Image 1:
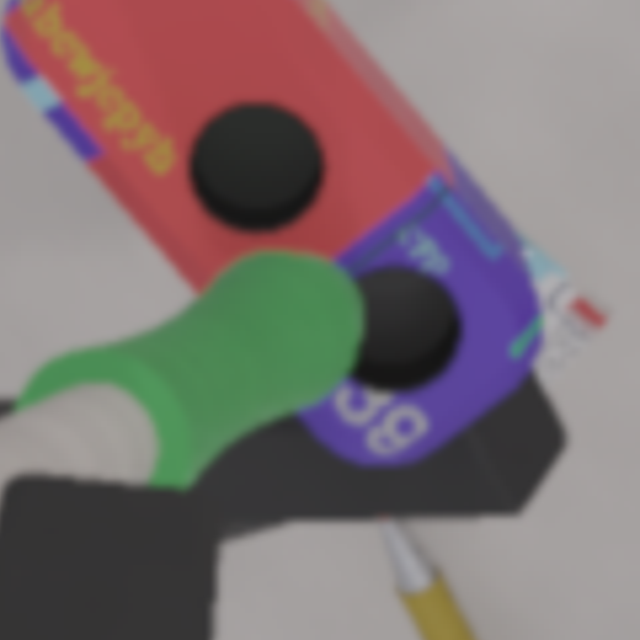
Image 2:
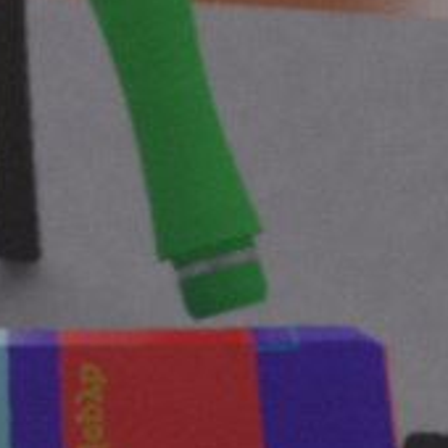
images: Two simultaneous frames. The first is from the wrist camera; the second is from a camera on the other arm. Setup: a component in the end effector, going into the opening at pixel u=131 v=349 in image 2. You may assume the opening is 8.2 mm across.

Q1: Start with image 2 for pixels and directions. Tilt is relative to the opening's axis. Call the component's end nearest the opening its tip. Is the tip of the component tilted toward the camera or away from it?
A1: away
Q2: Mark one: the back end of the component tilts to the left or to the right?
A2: left
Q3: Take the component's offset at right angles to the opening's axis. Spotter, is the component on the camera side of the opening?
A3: Yes
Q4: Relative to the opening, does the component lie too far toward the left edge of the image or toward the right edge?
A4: It lies too far toward the right edge.
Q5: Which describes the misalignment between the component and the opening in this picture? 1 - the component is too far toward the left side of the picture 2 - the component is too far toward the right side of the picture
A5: 2
